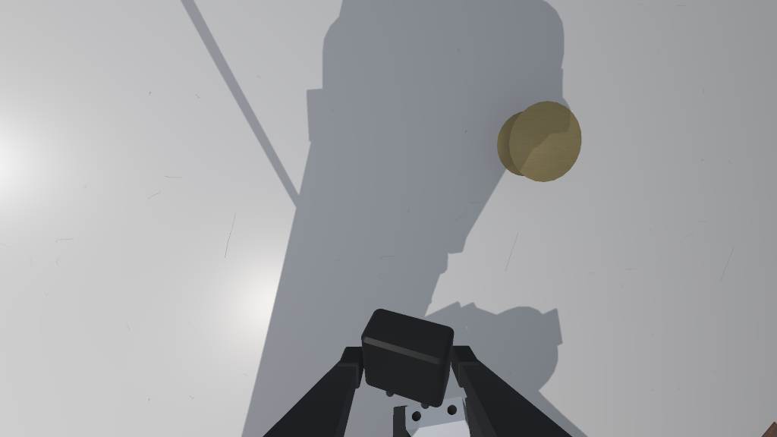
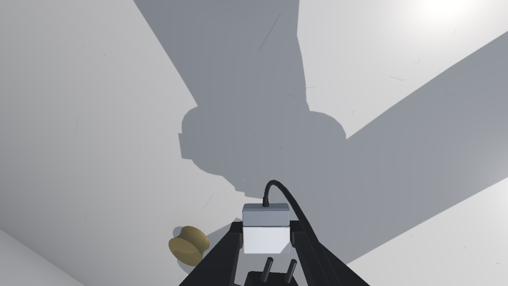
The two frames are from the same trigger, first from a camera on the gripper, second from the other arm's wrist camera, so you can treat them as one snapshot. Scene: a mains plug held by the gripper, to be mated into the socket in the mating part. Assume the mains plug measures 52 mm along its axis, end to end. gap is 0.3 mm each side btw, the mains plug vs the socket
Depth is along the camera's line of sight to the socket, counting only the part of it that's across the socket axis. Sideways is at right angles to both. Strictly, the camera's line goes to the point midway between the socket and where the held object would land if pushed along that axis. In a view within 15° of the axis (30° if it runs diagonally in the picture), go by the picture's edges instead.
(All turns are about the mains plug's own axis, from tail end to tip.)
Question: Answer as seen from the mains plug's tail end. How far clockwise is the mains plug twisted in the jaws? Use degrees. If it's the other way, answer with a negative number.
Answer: +20.0

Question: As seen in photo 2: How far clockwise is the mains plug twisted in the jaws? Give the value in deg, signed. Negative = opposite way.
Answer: -20.0
